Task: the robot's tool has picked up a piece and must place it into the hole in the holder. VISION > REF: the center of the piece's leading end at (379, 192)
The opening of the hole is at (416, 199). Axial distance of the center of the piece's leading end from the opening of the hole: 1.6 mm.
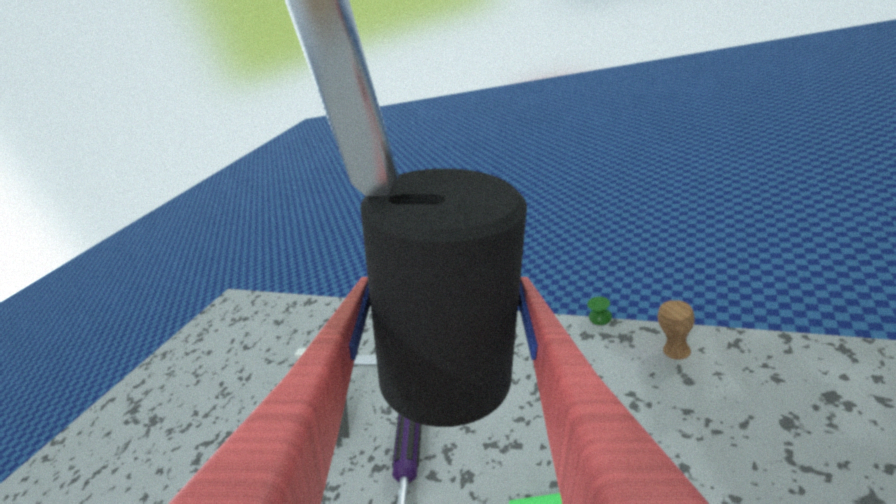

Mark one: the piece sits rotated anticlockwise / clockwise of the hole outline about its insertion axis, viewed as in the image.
clockwise
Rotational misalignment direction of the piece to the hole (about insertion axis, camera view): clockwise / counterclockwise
clockwise
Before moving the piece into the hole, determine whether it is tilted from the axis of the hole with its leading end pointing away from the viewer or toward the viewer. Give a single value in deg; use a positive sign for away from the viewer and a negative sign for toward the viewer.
6
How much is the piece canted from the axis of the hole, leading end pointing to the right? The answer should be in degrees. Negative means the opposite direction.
11
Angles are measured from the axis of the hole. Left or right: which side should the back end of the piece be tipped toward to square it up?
Right
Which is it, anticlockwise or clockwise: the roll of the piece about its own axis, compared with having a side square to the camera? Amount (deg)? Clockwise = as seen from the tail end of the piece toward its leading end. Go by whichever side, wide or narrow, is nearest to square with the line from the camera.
Clockwise, 27°
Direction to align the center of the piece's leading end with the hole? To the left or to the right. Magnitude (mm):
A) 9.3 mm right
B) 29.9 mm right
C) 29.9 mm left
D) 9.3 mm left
A
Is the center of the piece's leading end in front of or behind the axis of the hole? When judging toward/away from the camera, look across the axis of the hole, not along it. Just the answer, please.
Behind
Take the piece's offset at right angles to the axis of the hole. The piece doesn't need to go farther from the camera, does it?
No, it doesn't.
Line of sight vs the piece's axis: 63°
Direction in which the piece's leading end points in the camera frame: [0.19, 0.78, 0.59]
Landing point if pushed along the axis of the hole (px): (379, 198)
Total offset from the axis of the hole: 9.4 mm
